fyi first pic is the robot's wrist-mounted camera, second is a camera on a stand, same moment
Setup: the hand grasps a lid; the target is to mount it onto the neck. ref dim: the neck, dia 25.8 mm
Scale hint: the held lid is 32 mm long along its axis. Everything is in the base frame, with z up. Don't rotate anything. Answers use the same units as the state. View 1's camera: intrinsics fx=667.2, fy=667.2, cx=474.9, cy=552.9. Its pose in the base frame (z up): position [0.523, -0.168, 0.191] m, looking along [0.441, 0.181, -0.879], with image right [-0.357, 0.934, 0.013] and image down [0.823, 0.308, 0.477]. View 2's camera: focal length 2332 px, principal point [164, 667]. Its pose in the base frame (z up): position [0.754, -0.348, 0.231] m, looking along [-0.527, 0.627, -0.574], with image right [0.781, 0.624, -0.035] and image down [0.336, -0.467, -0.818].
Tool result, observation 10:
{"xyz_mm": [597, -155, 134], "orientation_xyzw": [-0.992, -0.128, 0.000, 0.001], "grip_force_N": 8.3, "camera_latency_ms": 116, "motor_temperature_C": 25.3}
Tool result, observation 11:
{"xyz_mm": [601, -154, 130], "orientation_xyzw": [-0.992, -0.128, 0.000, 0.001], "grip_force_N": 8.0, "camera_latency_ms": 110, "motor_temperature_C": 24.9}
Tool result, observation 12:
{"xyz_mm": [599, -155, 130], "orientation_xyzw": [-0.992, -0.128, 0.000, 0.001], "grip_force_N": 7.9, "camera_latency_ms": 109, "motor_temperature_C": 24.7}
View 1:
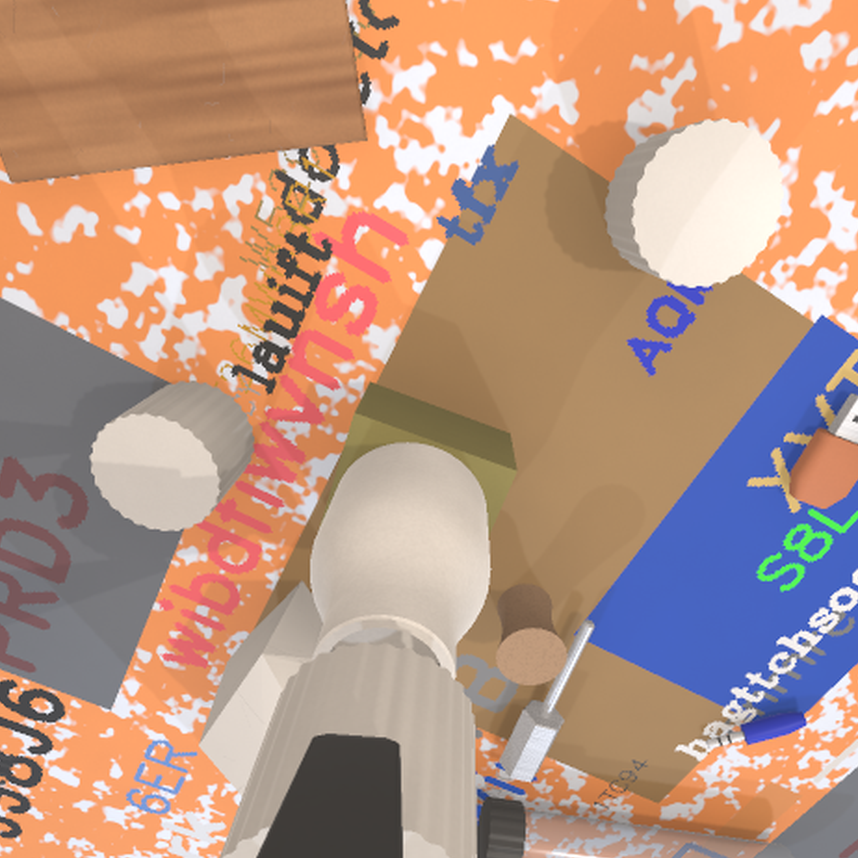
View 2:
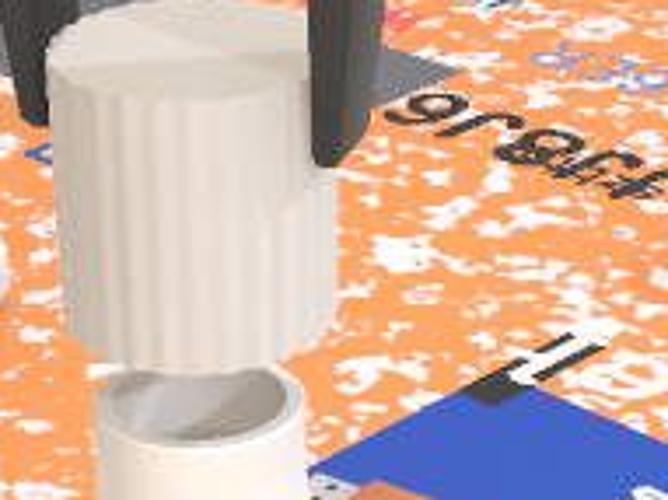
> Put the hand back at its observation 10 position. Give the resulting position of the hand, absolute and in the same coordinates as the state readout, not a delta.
[597, -155, 134]
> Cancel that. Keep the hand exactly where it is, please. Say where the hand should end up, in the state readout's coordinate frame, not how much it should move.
[599, -155, 130]
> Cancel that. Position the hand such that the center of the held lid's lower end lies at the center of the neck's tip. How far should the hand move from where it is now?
[0, 0, -11]
